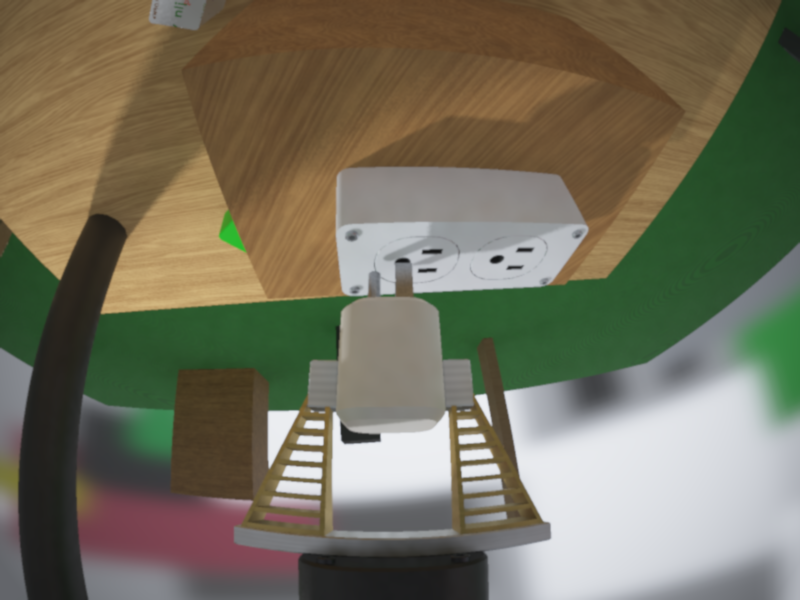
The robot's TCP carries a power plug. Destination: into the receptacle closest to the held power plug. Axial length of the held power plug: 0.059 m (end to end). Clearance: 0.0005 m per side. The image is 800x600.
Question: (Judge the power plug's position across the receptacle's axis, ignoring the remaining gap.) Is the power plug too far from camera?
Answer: No
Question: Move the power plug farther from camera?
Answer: Yes
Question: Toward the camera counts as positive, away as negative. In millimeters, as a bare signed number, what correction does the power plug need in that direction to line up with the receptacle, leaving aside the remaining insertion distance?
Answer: -1.9
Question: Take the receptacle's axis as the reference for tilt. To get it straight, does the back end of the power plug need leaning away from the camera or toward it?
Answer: Away from the camera
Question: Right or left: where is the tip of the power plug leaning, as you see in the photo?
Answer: right
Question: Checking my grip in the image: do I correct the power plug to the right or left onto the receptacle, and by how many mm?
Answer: Right, 11.3 mm
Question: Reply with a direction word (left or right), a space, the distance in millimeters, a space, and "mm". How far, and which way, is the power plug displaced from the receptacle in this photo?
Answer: left 11.3 mm
